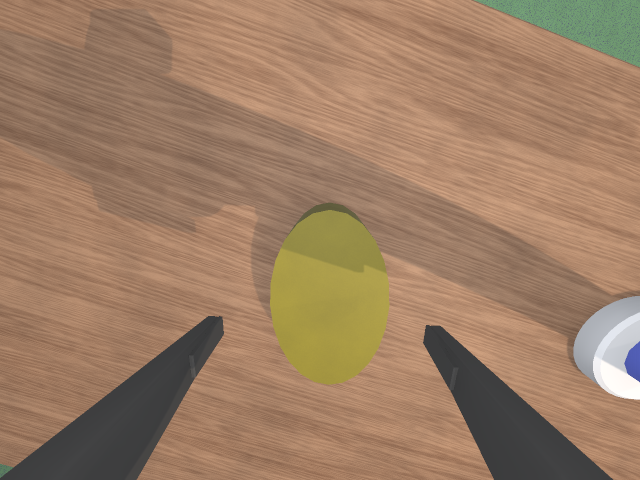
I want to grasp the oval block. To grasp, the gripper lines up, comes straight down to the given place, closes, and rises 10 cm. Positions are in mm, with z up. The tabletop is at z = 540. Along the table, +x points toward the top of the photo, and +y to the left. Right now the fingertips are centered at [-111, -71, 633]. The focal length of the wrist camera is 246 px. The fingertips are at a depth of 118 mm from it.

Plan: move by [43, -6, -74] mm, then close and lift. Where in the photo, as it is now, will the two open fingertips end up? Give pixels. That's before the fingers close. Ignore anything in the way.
[267, 213] and [400, 217]

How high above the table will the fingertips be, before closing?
19 mm

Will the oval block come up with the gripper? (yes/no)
no

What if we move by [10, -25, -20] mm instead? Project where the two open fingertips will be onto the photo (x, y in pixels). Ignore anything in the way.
[282, 288] and [459, 295]

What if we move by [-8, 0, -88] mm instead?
[267, 271] and [382, 275]

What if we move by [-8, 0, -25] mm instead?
[242, 311] and [406, 318]

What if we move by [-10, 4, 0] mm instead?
[216, 342] and [412, 351]
